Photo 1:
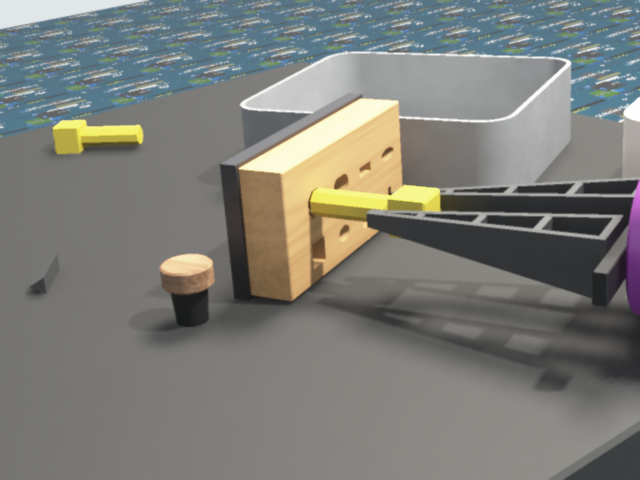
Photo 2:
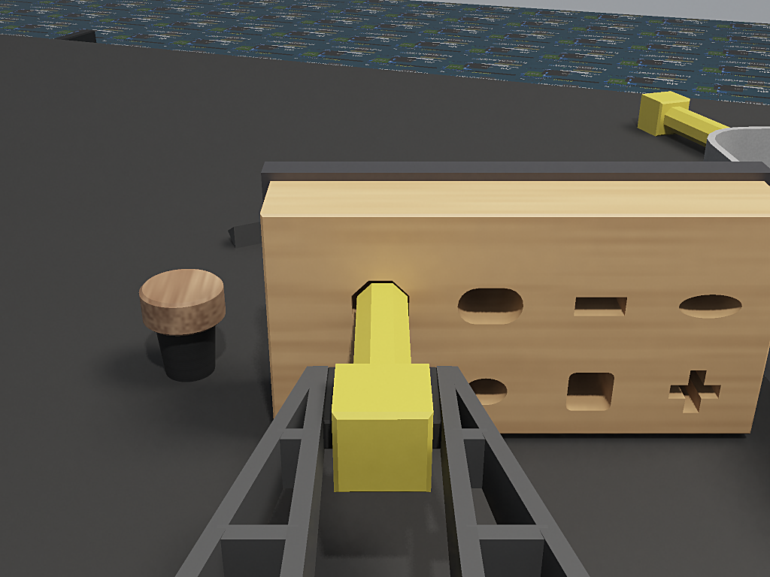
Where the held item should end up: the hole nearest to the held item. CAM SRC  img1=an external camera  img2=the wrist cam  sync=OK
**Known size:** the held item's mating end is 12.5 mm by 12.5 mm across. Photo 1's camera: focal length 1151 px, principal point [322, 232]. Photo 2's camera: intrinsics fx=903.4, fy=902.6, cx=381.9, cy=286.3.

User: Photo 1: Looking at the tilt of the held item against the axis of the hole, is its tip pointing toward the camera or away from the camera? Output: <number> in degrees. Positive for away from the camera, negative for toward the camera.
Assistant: 0
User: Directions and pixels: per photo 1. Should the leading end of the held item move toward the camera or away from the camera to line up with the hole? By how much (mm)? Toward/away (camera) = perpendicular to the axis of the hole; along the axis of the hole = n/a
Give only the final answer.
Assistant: Toward, 0.2 mm
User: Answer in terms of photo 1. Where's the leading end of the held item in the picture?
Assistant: [316, 202]
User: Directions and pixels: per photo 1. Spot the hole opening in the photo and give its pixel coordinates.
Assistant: [315, 203]
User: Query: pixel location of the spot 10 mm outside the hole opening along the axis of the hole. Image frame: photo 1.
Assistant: [333, 205]
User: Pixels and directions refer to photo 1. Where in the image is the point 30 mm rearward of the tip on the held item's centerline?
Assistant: [371, 208]
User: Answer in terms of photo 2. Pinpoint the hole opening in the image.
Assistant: [380, 306]
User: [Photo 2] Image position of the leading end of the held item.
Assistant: [382, 304]
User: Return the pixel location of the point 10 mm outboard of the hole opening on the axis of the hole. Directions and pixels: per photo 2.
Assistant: [380, 325]
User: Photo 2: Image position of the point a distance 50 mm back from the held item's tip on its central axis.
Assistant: [382, 421]
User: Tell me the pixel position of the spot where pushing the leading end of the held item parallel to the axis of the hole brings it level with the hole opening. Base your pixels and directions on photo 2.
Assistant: [382, 304]
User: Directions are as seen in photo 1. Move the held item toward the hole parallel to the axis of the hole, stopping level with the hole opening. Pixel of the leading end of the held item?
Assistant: [315, 202]
